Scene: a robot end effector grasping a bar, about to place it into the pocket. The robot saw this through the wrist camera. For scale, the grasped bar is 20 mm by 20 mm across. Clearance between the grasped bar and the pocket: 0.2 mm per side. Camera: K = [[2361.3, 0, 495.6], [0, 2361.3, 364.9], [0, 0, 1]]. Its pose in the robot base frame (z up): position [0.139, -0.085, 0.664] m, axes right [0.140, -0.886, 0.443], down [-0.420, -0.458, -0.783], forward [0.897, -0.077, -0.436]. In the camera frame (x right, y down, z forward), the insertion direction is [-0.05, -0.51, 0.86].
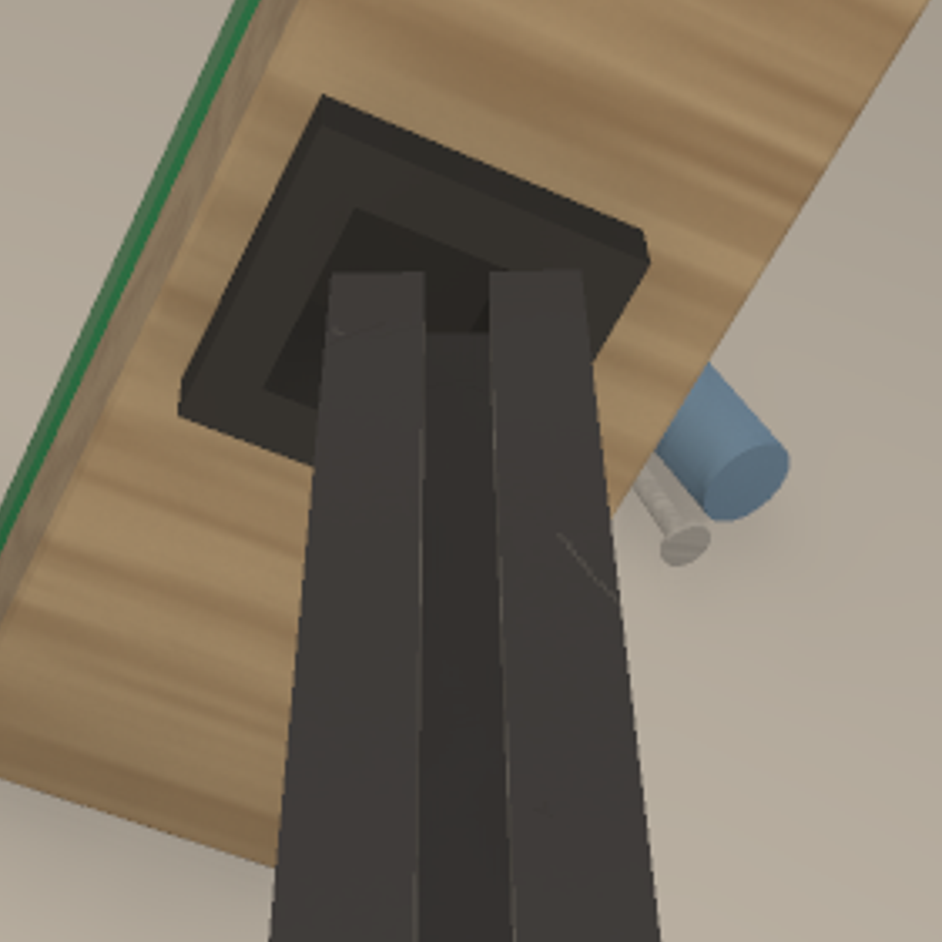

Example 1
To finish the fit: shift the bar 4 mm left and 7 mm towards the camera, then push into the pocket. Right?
No. That move goes the wrong way. Swing the bar's back end 2° away from the camera, pivoting on its leading end. Roll it 26° clockwise, as seen from its back end. Move the bar 4 mm left and 7 mm away from the camera. Then guide it straight in.

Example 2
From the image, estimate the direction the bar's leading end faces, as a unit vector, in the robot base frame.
[0.99, 0.17, -0.02]

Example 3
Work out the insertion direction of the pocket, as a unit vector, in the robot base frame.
[0.98, 0.21, 0.00]

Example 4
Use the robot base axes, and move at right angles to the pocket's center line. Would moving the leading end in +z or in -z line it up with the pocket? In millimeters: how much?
8 mm -z

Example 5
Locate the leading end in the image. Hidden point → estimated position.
(457, 381)

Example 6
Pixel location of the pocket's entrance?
(410, 341)

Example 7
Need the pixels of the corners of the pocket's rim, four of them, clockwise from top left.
(355, 206), (562, 292), (463, 466), (261, 388)

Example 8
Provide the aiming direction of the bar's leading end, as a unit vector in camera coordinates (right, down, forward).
[-0.02, -0.47, 0.88]

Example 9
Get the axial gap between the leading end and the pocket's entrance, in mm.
18

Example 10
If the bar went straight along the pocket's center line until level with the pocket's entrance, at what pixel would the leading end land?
(450, 275)
